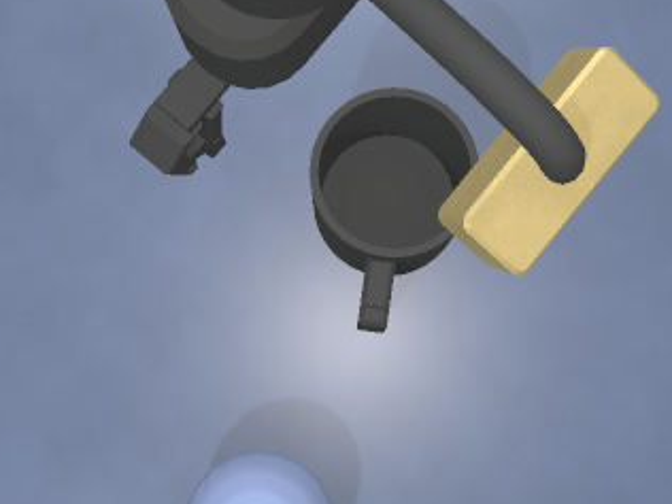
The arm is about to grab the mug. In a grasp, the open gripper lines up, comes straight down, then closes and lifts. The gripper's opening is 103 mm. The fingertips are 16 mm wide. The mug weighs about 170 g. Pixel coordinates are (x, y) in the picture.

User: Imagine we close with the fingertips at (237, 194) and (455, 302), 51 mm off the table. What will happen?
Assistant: It's held firmly, and lifts cleanly.
